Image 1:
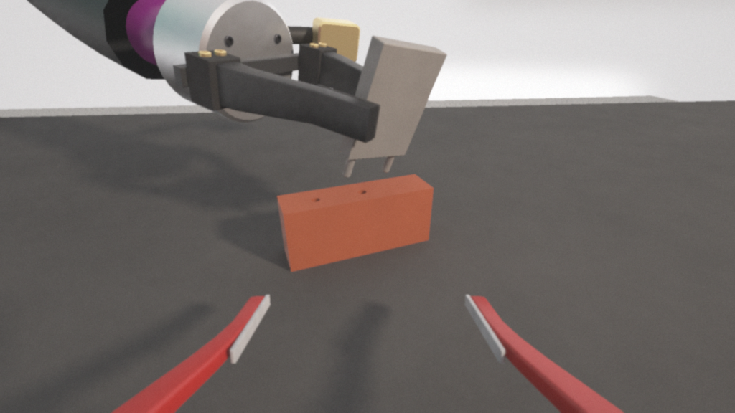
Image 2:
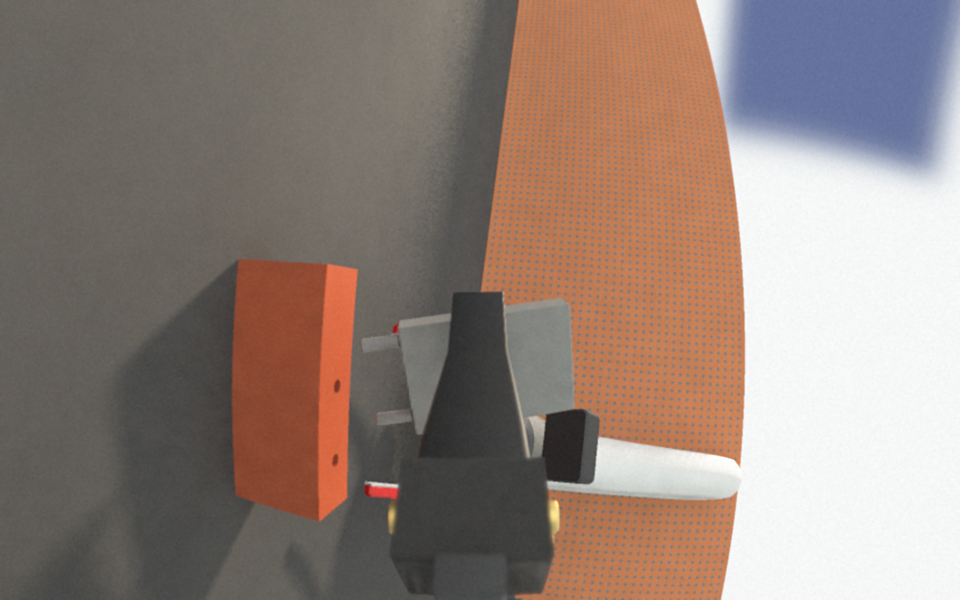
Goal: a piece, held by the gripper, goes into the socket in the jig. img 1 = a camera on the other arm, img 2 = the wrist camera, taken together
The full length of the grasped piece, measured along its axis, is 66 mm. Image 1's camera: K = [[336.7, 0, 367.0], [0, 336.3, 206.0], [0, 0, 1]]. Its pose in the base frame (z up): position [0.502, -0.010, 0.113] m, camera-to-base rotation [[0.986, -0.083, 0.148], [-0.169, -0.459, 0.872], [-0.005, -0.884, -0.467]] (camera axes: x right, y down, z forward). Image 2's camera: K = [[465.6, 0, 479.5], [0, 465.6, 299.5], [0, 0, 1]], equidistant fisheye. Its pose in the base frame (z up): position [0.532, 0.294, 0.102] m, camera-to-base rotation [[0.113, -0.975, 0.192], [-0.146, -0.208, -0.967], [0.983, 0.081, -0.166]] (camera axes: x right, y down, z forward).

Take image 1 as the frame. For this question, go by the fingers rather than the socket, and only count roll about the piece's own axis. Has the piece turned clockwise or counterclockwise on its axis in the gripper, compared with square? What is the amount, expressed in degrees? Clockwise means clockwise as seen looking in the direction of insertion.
Clockwise, 22.8°
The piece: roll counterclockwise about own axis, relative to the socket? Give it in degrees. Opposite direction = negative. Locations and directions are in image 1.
+14.3
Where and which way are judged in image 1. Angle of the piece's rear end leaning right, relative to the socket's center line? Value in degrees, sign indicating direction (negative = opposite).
+16.7
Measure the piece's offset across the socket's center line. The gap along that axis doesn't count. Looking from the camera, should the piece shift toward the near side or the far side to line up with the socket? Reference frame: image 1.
Near side
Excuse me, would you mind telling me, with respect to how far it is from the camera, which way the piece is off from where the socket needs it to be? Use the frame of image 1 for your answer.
Too far from the camera
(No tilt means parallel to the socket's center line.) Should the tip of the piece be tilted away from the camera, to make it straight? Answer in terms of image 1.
No
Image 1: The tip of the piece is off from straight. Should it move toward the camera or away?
toward
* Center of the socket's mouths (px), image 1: (339,195)
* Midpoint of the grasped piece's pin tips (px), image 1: (366,173)
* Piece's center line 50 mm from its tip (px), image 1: (399,81)
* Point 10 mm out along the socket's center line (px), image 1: (338,178)
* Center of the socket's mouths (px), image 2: (335,424)
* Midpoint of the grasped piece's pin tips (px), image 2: (368,383)
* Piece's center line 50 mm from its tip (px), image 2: (522,361)
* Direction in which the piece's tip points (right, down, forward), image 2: [-0.99, 0.14, -0.10]
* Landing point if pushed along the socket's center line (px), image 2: (338,379)
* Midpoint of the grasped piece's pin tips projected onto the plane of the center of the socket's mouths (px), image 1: (366,191)
